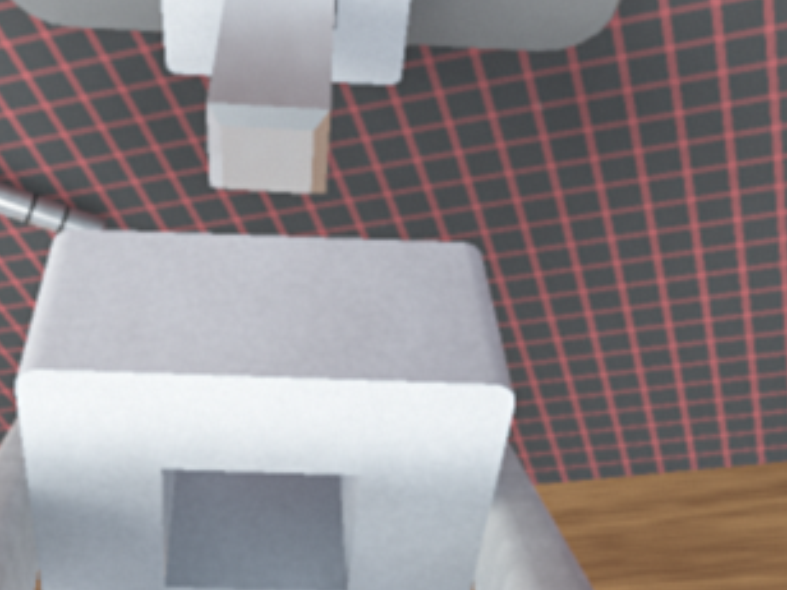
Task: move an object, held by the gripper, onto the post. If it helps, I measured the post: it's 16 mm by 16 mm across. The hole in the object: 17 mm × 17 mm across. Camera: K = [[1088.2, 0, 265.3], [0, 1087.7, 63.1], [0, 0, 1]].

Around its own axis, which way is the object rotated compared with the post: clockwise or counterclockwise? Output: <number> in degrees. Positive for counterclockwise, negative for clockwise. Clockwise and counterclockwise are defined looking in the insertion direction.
-1
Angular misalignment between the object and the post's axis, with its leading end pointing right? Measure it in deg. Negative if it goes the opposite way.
-3
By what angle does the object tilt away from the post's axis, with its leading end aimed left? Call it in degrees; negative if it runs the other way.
3
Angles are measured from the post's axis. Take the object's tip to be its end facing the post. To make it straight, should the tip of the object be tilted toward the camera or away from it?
The tip should be tilted 10° toward the camera.
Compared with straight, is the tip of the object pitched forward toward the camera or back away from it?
The tip is pitched back away from the camera.
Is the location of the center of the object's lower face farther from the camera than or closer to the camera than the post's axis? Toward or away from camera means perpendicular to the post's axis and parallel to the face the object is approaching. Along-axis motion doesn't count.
Closer
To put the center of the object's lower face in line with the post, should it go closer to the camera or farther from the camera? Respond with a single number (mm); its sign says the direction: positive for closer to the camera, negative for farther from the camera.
-7.4
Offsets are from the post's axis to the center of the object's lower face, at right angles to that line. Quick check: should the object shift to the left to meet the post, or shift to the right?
It should shift to the left.
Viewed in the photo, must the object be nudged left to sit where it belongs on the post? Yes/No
Yes
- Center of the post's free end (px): (266, 160)
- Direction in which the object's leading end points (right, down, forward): [0.01, -0.53, 0.85]
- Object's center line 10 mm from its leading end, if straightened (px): (253, 475)
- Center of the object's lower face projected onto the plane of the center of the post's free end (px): (284, 121)
